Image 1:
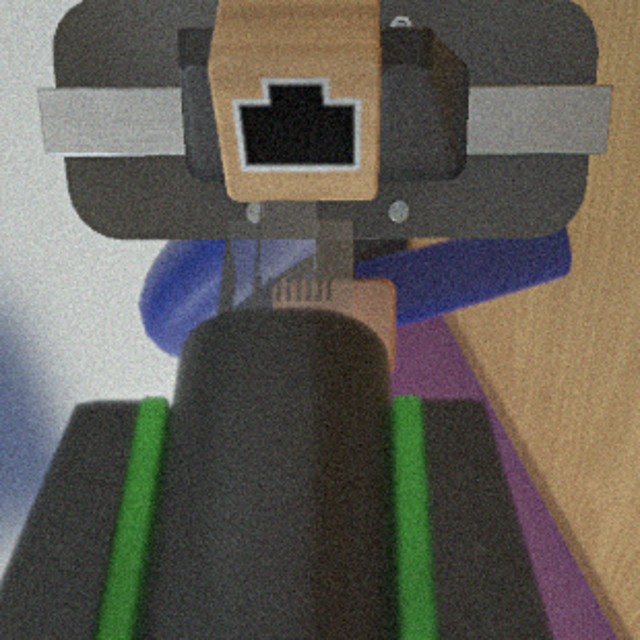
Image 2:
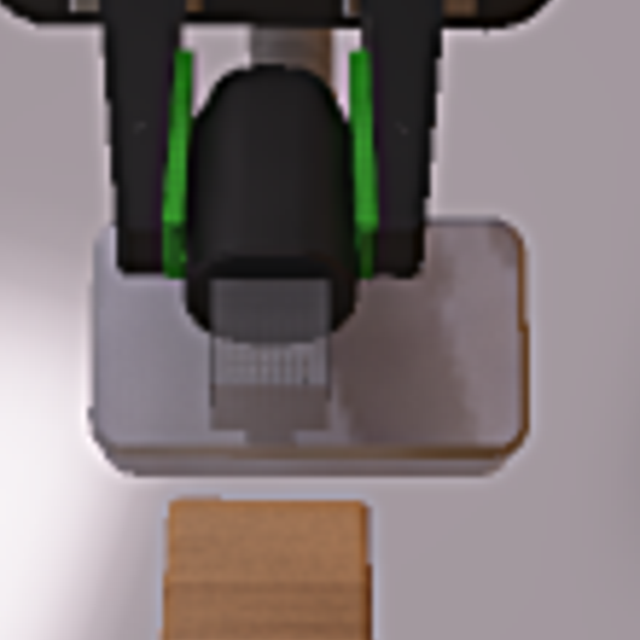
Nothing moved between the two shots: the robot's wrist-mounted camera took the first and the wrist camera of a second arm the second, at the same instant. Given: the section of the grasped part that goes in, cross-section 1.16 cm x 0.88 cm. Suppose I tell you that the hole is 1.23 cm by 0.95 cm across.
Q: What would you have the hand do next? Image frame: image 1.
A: It's lined up and straight, so guide it straight in.
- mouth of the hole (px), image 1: x=298, y=136
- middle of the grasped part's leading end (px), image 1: x=292, y=247
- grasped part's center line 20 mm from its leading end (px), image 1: x=283, y=408
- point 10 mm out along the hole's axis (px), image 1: x=295, y=194
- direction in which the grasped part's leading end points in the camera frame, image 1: [0.00, -0.84, 0.54]
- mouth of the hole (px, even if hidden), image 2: x=267, y=556
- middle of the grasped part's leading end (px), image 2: x=269, y=409
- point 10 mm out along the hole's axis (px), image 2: x=268, y=472
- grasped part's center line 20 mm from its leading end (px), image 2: x=270, y=267
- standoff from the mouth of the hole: 18.1 mm
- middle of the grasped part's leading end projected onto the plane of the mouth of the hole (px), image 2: x=267, y=556
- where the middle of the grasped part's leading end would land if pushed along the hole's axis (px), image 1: x=298, y=136
